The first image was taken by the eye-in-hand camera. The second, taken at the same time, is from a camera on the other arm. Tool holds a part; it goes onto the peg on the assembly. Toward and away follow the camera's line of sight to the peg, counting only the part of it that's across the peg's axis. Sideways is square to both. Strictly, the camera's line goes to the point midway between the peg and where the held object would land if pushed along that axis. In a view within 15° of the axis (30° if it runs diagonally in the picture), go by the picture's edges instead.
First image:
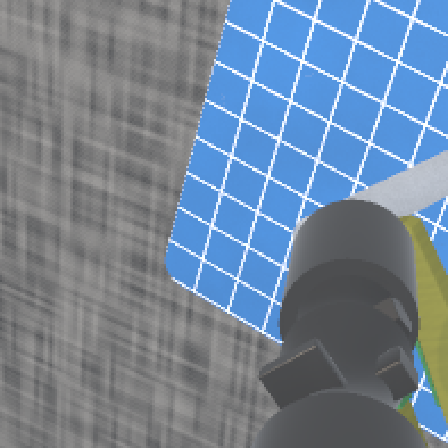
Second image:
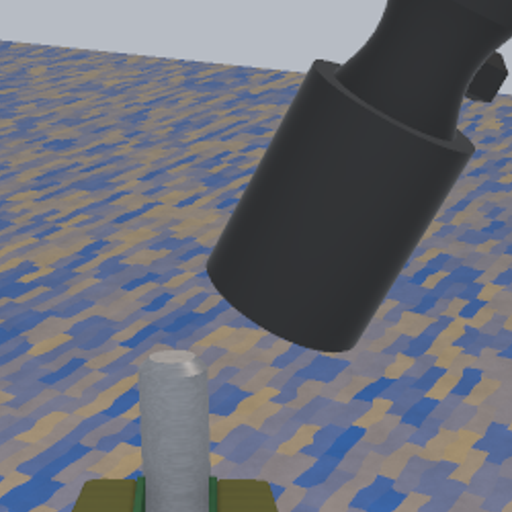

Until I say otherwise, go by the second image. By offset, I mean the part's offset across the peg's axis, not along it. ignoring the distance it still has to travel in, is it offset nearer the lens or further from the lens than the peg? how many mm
nearer the lens, 1.9 mm
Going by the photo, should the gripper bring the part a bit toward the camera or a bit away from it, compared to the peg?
A bit away from the camera, 1.9 mm.
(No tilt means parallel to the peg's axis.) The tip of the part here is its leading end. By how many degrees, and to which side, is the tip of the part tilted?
27.9° to the left
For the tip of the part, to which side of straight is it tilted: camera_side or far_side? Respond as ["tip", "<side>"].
["tip", "far_side"]
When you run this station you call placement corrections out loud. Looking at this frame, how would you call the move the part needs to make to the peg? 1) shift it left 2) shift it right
1
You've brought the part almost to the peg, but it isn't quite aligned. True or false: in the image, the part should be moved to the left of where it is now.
True
